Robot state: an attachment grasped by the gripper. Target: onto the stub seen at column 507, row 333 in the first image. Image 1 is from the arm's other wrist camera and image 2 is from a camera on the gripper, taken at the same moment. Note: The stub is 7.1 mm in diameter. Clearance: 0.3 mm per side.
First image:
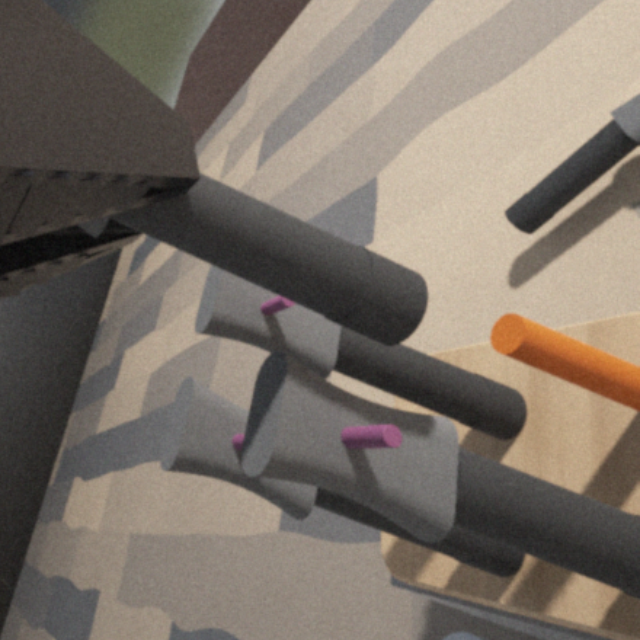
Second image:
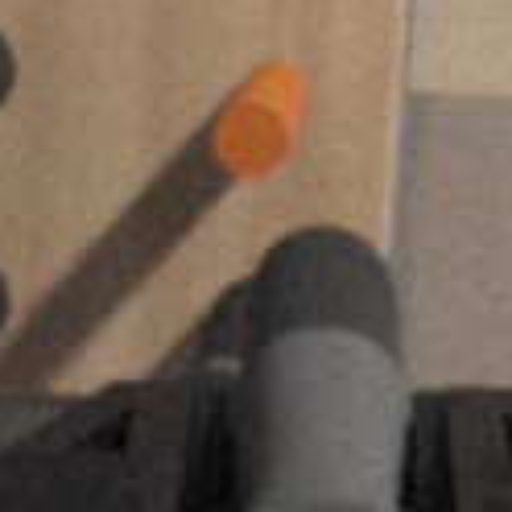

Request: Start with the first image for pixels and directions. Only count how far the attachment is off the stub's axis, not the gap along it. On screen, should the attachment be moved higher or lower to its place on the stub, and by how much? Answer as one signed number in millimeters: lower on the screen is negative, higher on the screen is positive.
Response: +2.9 mm
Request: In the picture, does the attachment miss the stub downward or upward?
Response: It misses downward in the picture.
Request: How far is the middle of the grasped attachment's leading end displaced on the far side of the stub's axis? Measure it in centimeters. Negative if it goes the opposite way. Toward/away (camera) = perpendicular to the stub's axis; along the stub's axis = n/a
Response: -1.08
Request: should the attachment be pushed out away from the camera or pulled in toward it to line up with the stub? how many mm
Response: pushed out away from the camera, 10.8 mm
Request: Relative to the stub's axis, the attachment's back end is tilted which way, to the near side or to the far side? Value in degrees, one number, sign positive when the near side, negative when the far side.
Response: 1
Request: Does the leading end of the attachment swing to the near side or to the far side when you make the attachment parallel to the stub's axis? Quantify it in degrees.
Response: near side, 1 deg
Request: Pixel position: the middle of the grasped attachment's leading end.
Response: [400, 308]
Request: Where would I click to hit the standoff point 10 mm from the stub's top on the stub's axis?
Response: [455, 311]
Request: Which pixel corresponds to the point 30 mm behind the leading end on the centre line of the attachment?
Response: [217, 224]
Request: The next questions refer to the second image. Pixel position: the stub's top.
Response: [251, 140]
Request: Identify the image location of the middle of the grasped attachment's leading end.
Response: [322, 294]
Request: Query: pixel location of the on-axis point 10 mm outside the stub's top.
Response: [242, 158]
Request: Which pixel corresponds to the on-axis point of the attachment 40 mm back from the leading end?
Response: [318, 451]
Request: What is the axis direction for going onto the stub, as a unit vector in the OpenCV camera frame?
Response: [-0.01, -0.26, 0.97]
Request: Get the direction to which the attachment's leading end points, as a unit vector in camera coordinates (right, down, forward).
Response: [-0.05, -0.24, 0.97]
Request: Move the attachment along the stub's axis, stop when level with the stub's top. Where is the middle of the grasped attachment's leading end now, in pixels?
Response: [334, 226]
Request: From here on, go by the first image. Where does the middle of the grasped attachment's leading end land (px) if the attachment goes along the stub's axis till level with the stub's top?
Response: [551, 372]
